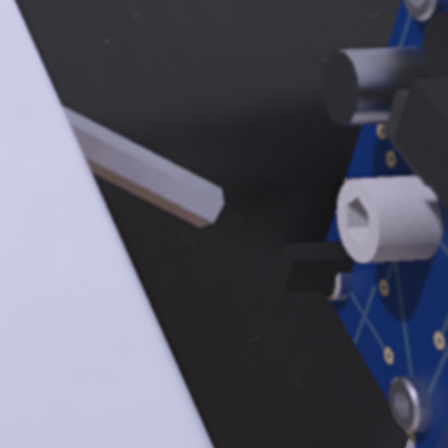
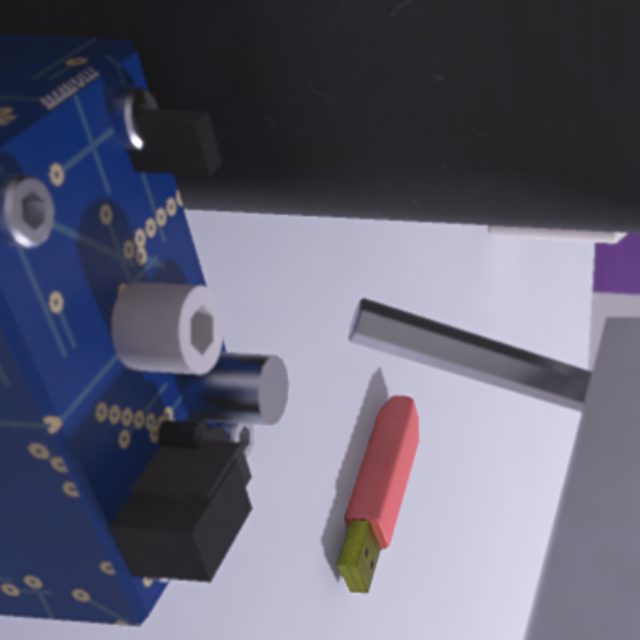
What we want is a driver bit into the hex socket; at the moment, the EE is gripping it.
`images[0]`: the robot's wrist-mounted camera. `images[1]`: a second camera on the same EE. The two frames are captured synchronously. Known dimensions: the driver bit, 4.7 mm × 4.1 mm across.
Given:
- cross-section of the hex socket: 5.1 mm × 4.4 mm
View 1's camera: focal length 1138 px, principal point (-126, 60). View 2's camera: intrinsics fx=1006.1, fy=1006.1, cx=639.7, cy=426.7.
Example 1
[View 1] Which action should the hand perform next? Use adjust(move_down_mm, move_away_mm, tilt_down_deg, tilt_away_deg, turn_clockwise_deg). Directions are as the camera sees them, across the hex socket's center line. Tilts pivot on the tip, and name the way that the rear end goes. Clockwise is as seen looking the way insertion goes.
adjust(2.0, -2.5, 28, 10, -3)
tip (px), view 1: (213, 209)
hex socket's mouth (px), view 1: (357, 220)
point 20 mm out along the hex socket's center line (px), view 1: (171, 231)
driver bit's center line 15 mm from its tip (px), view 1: (92, 147)
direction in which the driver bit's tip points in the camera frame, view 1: [0.88, 0.45, 0.14]
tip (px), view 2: (354, 319)
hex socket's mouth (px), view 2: (202, 330)
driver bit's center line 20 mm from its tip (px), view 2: (537, 376)
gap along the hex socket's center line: 14.4 mm
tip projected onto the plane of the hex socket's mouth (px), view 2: (215, 310)
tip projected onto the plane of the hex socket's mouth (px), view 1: (343, 202)
